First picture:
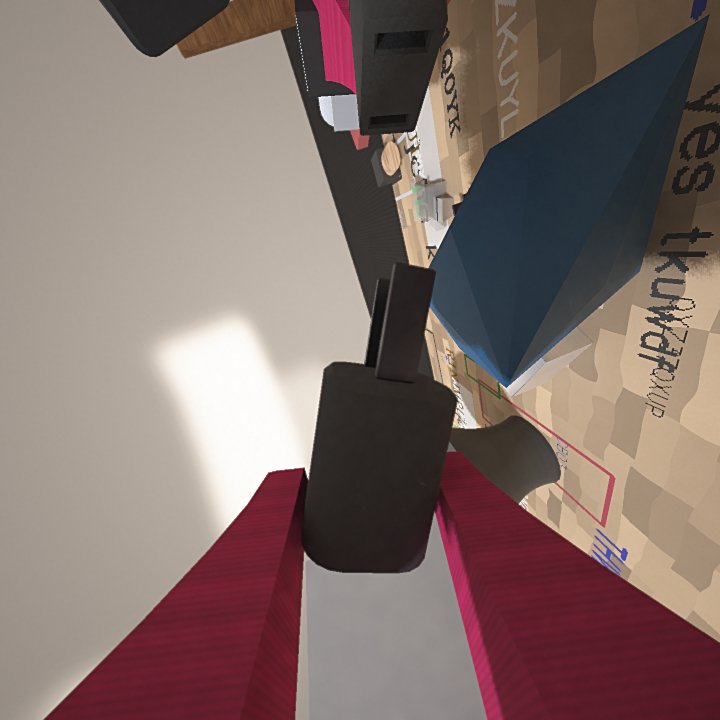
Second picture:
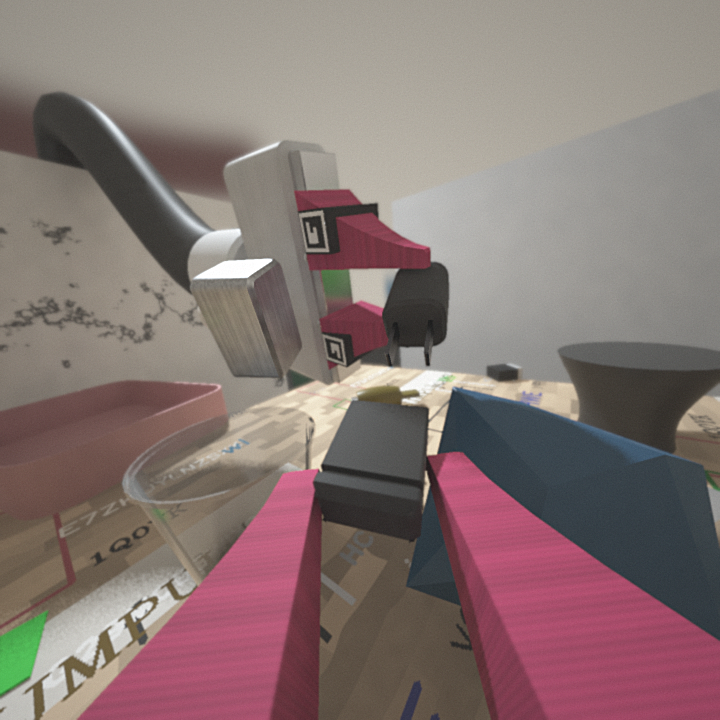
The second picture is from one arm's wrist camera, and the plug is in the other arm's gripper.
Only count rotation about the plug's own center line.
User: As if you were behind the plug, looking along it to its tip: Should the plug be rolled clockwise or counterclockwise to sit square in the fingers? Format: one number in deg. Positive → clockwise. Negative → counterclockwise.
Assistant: -5.4
